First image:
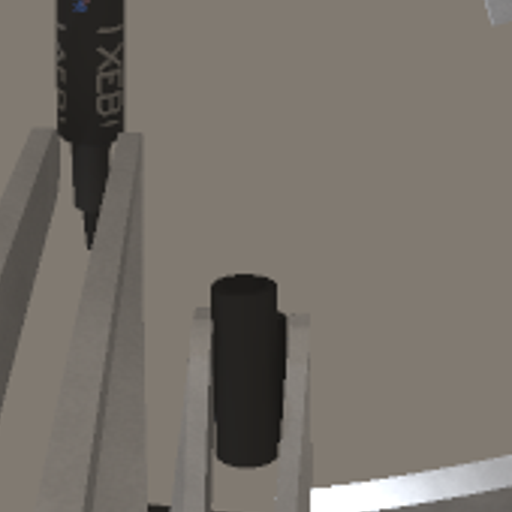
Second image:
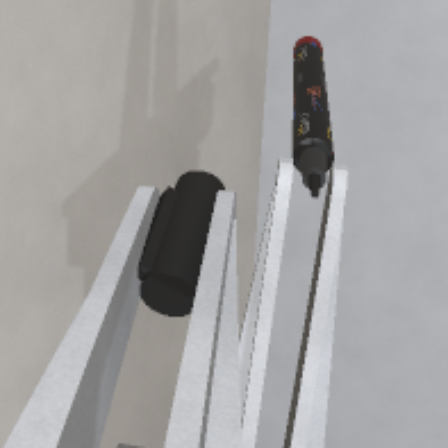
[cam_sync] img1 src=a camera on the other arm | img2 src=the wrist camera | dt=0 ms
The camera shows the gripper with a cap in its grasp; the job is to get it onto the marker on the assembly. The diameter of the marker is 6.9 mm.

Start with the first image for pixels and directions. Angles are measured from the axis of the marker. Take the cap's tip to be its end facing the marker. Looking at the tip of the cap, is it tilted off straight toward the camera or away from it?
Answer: Away
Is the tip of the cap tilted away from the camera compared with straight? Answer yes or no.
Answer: yes
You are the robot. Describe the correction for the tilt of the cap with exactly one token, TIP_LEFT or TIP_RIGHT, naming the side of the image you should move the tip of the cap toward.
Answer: TIP_RIGHT
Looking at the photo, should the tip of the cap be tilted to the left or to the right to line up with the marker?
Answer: To the right.
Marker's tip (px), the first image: (92, 247)
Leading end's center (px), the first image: (243, 284)
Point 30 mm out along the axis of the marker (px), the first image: (96, 381)
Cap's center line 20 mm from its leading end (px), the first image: (245, 382)
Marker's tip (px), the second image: (315, 194)
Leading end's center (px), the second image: (201, 190)
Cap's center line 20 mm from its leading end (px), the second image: (184, 245)
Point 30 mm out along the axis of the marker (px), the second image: (318, 258)
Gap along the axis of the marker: 6.6 mm
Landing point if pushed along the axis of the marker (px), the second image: (204, 178)
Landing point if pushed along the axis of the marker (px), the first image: (245, 253)
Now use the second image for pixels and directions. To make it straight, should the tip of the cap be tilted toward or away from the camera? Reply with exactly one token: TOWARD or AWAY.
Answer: AWAY
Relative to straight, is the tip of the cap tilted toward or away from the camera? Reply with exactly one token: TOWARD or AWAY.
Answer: TOWARD
